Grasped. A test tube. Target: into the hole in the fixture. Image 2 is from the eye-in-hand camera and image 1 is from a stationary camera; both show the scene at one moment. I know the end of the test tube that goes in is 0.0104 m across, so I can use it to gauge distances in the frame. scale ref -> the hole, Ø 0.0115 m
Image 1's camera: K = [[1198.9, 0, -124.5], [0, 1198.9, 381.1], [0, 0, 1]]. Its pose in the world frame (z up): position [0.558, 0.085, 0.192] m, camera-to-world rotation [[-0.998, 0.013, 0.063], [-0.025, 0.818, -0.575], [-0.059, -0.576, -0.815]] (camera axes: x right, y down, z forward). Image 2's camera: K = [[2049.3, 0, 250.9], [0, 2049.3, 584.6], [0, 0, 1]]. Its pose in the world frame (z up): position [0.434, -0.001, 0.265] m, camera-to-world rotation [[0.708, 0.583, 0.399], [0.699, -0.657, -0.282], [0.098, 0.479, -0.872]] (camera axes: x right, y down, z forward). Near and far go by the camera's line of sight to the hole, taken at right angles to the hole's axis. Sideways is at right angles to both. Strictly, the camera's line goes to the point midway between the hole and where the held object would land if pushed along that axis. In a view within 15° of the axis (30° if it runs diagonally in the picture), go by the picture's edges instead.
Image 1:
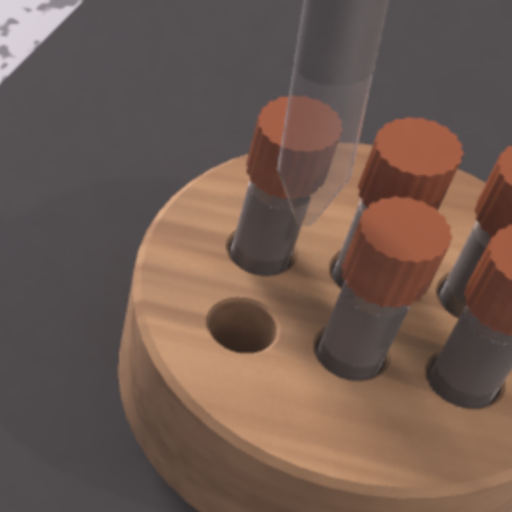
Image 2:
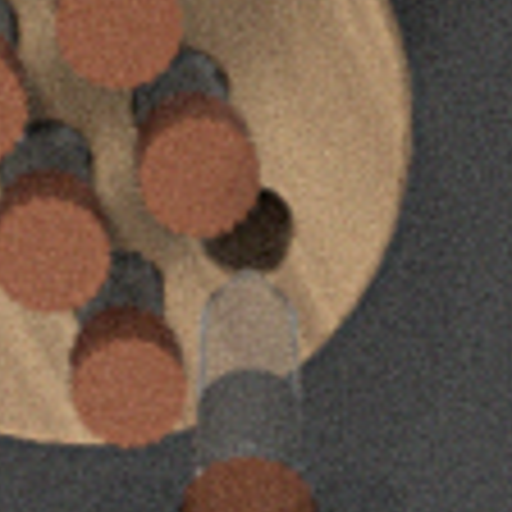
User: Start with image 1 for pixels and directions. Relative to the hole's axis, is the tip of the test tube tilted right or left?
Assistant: Right
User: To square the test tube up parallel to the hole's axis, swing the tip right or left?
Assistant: Left
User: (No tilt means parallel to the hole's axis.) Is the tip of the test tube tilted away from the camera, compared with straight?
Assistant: No
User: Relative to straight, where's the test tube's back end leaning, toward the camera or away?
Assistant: It's leaning away from the camera.
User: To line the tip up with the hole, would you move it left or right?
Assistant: Left
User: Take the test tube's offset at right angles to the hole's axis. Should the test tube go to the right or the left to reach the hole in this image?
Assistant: The left
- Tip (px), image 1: (305, 221)
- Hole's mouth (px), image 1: (243, 325)
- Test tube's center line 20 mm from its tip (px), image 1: (325, 107)
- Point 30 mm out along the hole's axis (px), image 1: (280, 203)
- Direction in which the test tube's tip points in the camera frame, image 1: [0.10, 0.71, 0.69]
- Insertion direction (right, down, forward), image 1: [0.06, 0.58, 0.82]
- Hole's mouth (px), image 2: (249, 229)
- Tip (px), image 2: (248, 279)
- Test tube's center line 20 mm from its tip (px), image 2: (248, 377)
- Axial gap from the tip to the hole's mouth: 26.6 mm
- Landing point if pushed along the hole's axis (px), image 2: (227, 203)
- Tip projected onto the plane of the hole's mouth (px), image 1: (268, 327)
